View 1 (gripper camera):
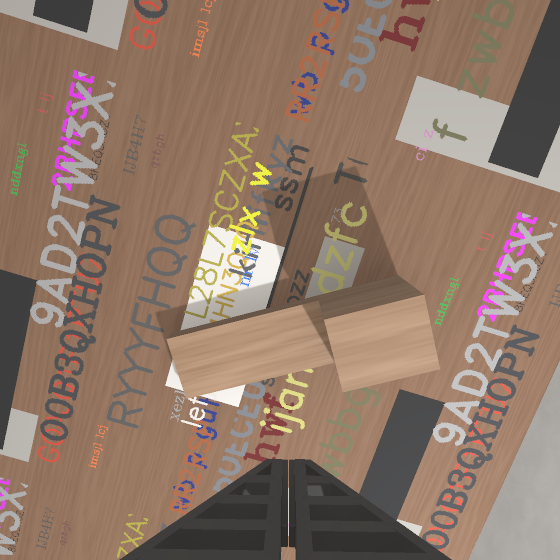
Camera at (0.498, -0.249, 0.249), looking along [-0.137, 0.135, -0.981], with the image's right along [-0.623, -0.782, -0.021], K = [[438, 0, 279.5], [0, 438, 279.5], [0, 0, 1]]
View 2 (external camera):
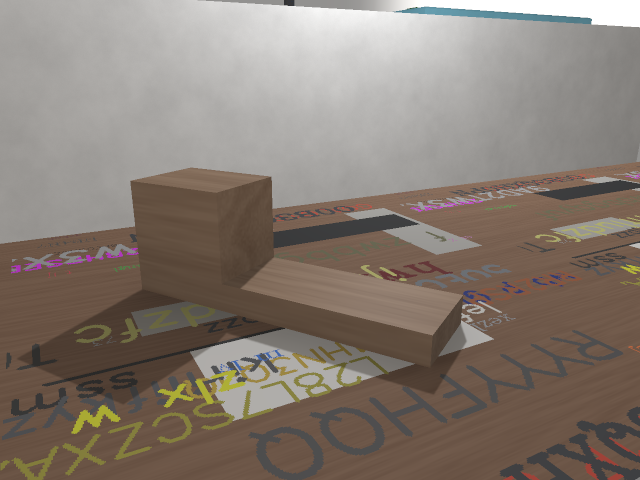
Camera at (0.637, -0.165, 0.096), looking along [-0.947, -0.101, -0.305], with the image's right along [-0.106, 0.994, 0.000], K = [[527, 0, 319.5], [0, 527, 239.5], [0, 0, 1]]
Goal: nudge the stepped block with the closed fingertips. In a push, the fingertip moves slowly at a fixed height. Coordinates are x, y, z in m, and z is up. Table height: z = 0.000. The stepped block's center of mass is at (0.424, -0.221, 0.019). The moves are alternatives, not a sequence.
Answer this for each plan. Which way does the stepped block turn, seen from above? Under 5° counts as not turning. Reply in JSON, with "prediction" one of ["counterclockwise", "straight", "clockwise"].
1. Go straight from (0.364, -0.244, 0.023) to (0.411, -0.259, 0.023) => {"prediction": "counterclockwise"}
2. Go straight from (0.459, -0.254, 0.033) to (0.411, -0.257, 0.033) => {"prediction": "clockwise"}
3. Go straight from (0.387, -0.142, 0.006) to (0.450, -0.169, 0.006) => {"prediction": "clockwise"}
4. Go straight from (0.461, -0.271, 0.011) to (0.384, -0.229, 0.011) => {"prediction": "clockwise"}
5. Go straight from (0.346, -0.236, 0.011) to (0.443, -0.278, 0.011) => {"prediction": "counterclockwise"}
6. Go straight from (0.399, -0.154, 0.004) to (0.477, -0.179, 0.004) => {"prediction": "clockwise"}
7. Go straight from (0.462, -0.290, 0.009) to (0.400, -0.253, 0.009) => {"prediction": "clockwise"}
